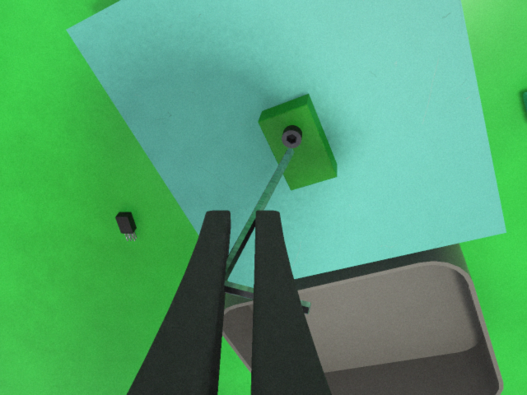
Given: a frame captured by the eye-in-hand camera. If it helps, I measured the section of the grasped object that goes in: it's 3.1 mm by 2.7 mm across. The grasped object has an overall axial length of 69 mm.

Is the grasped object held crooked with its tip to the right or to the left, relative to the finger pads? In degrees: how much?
Right, 19°
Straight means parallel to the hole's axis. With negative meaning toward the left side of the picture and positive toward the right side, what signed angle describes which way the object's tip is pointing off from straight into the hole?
+10°
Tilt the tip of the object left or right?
Left
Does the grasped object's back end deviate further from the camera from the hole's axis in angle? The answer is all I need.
Yes
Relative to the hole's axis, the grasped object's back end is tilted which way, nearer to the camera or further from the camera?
Further
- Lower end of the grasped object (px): [290, 151]
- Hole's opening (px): [291, 139]
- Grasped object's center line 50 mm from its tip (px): [242, 239]
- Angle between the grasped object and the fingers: 19°
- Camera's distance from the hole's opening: 16.8 cm
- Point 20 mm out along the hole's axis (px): [286, 165]
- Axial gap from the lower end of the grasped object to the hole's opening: 9.2 mm
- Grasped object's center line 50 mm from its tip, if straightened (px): [273, 237]
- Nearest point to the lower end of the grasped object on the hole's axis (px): [289, 150]
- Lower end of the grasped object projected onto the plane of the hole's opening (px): [292, 140]
